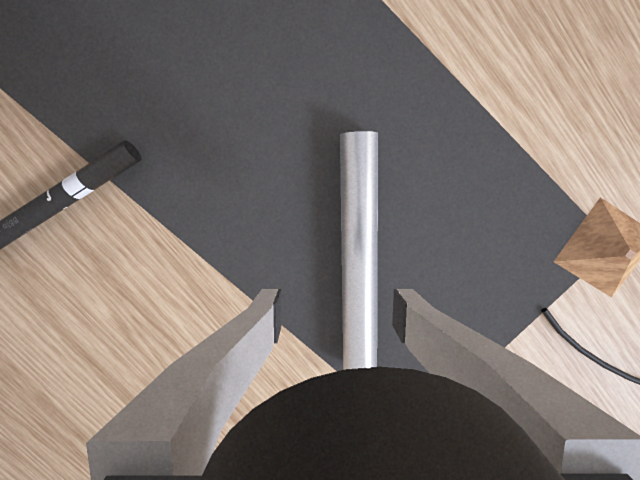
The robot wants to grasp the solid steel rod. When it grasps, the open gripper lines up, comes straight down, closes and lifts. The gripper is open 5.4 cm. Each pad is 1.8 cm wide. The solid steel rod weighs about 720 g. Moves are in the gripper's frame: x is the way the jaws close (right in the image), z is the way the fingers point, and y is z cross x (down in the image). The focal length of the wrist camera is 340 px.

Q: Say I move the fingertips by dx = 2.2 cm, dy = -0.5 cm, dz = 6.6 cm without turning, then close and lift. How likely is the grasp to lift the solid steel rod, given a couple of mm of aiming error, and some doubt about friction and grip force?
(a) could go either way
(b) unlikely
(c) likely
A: b
